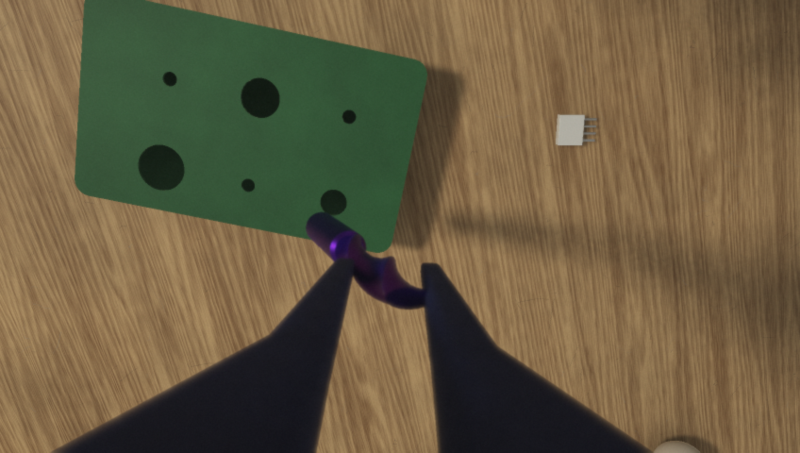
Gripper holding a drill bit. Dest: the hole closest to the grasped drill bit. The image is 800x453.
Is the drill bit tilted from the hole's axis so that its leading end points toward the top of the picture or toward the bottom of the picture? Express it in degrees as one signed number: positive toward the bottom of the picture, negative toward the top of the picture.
3
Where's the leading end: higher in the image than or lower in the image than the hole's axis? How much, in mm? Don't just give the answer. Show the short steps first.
Leading end at (320, 226), hole at (333, 202)
Gap along the axis ≈ 45.3 mm
Pushed straight in, it lands at (334, 202)
Its miss has a component of 0.0 px toward the top of the picture
Scale that way ≈ 2.05 px/mm
Offset = 0.0 / 2.05 = 0.0 mm
Final answer: 0.0 mm
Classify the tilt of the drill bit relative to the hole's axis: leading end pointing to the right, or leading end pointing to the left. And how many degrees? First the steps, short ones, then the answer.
Leading end at (320, 226)
50 mm back along its center line: (357, 256)
If it were straight, that would be at (296, 268)
The difference has a component of 59.4 px to the right
At about 3.3 px/mm, that's 59.4 / 3.3 = 18.0 mm
Its rear end leans asin(18.0 / 50) = 21° that way, so its leading end points to the left
Final answer: 21 degrees left
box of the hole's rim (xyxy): [320, 189, 346, 215]
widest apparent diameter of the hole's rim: 27 px
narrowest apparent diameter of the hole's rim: 26 px
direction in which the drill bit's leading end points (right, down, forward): [-0.36, -0.18, 0.92]
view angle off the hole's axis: 14 degrees
